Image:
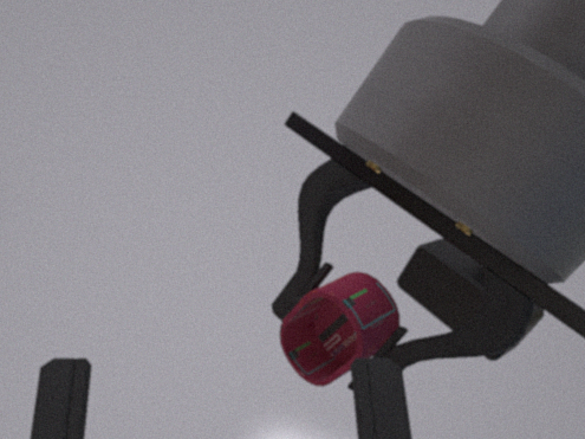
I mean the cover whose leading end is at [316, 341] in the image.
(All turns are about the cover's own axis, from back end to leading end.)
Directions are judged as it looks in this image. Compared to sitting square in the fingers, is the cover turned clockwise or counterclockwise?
Clockwise
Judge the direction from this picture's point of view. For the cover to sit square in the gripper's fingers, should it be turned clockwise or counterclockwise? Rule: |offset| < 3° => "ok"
Counterclockwise
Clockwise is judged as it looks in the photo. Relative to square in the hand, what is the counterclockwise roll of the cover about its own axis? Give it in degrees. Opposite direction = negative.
-17
